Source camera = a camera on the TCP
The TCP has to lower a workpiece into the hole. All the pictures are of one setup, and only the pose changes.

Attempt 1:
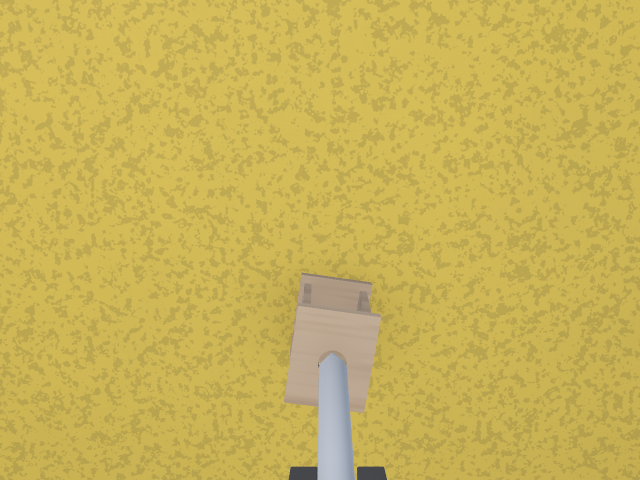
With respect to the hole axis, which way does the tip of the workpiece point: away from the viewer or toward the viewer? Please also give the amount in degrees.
toward, 6.1°
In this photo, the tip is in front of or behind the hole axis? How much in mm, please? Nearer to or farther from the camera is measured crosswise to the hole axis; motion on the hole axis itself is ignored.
in front, 3 mm
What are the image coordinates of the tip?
(332, 356)
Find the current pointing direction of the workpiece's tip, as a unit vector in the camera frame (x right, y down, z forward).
[0.00, -0.33, 0.94]

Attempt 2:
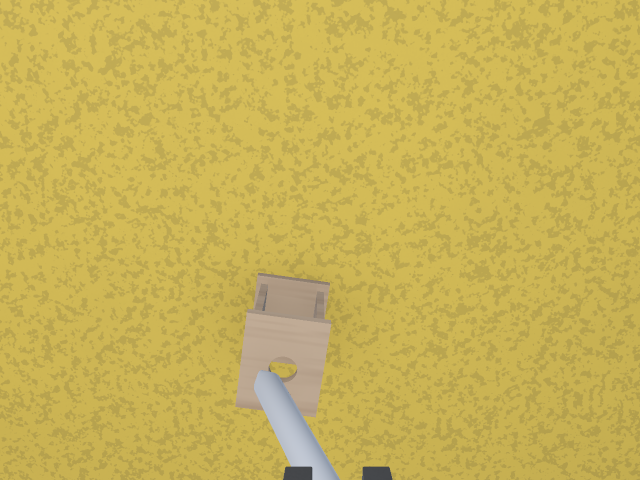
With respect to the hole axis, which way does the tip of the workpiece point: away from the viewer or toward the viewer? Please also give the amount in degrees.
away, 4.3°
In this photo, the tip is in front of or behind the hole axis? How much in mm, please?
behind, 2 mm
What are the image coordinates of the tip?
(261, 373)
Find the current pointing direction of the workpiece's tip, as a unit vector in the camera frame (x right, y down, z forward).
[-0.34, -0.25, 0.91]

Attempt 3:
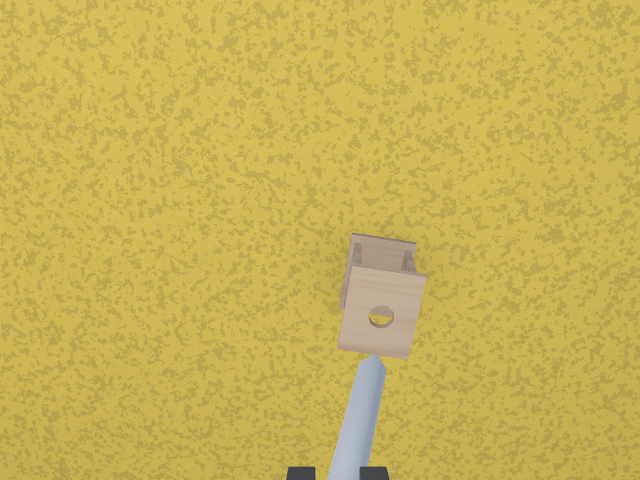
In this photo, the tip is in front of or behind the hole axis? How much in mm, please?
0 mm
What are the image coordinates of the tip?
(375, 357)
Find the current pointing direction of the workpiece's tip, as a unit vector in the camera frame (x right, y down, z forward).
[0.20, -0.33, 0.92]

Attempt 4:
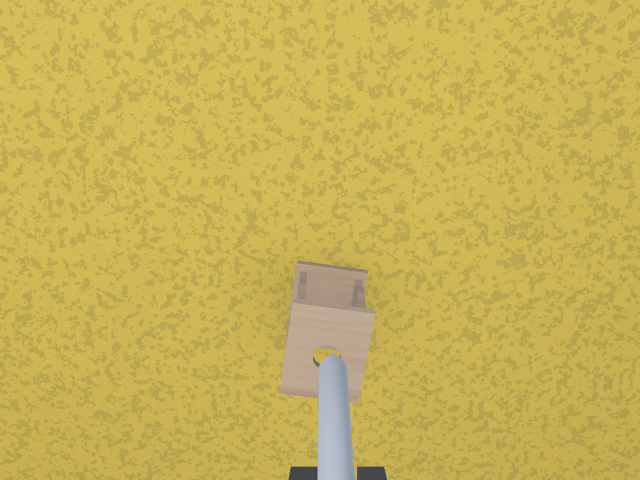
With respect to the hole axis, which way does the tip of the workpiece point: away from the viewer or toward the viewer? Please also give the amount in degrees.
0.0°
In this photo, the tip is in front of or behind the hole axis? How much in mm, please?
in front, 3 mm
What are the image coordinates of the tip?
(332, 356)
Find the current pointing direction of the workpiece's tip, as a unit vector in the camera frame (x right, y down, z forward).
[0.00, -0.33, 0.94]

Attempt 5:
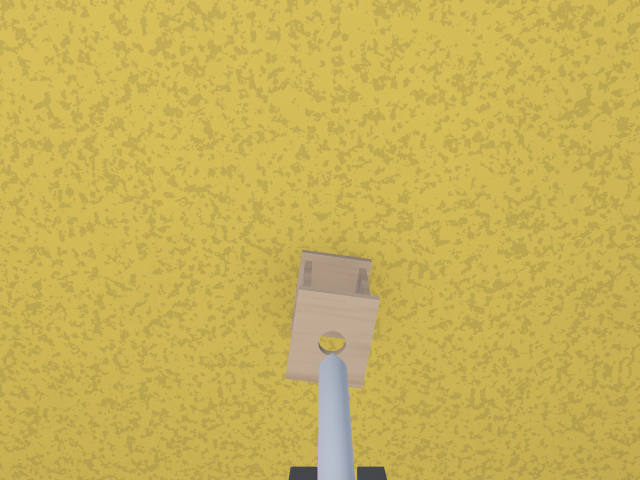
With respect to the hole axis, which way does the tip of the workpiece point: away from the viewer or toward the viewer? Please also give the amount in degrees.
0.0°
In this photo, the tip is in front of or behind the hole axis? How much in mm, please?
0 mm
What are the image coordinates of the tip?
(332, 356)
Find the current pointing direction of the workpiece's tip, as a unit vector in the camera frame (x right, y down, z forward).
[0.00, -0.33, 0.94]

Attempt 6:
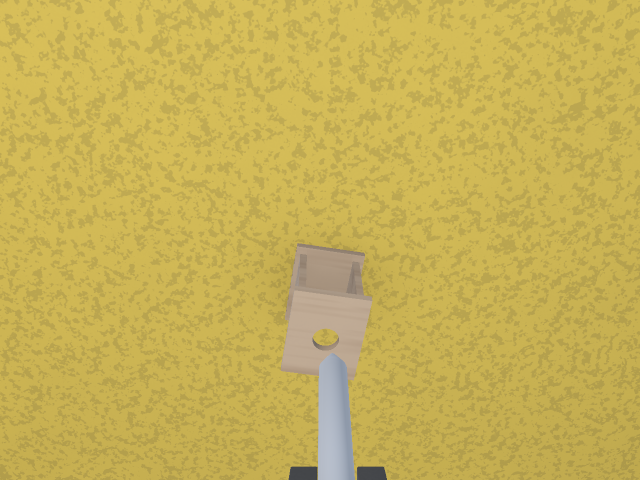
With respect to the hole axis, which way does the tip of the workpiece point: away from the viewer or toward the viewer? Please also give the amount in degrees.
away, 5.8°
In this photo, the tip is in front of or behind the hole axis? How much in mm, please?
in front, 6 mm
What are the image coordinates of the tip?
(332, 356)
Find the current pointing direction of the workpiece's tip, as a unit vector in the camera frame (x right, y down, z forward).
[0.00, -0.33, 0.94]
